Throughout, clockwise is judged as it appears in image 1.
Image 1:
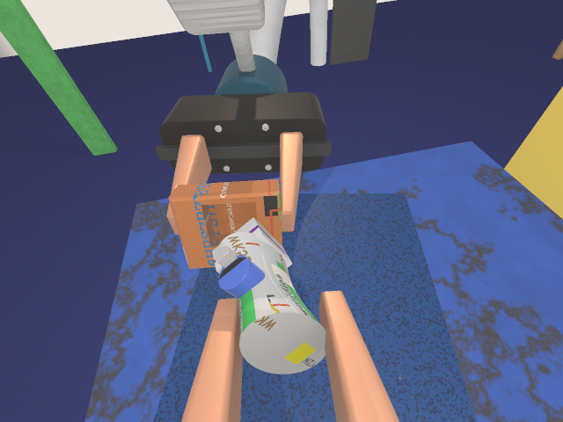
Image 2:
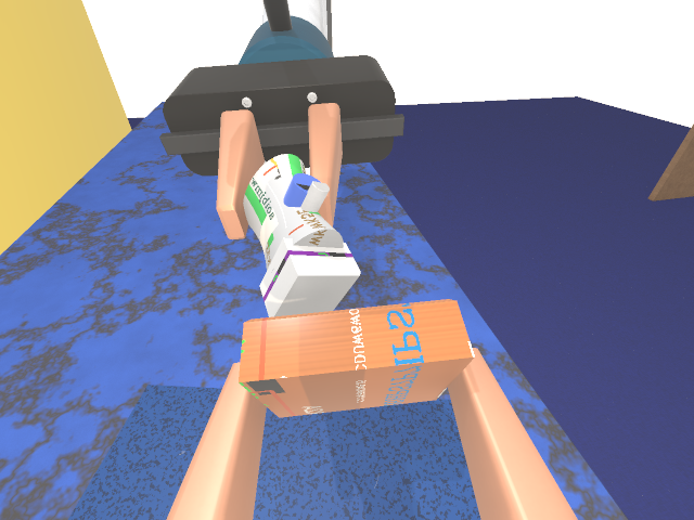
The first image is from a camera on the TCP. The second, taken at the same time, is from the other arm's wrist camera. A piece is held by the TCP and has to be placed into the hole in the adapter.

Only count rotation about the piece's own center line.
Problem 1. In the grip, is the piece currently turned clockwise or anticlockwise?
anticlockwise
